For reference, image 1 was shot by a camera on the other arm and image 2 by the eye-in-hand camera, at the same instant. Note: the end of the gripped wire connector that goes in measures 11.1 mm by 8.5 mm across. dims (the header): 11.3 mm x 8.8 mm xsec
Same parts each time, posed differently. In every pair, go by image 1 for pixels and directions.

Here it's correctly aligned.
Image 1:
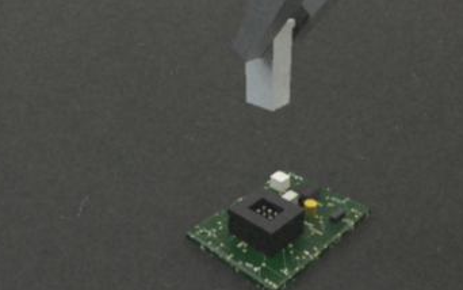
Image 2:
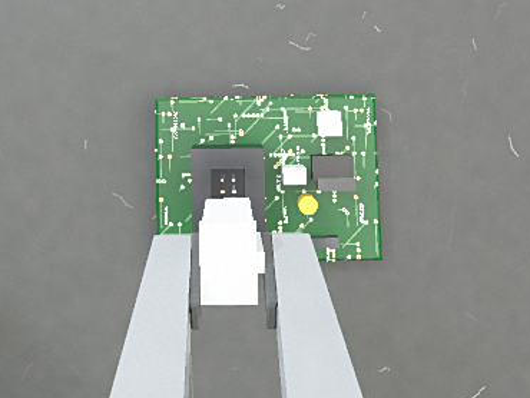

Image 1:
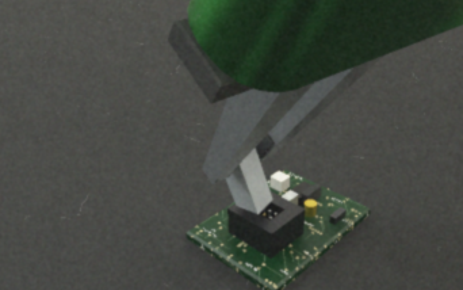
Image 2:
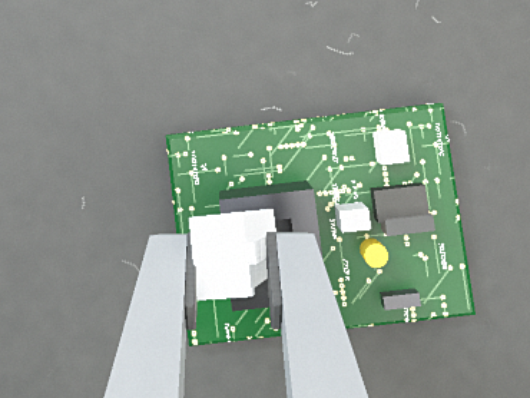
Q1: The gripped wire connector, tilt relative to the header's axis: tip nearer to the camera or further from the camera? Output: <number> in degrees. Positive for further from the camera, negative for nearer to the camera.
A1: 4

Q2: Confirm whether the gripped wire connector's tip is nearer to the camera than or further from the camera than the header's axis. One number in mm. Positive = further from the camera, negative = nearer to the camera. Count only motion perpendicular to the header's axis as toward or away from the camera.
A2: 0

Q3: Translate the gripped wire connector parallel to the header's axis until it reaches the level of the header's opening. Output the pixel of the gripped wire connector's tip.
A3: (254, 209)
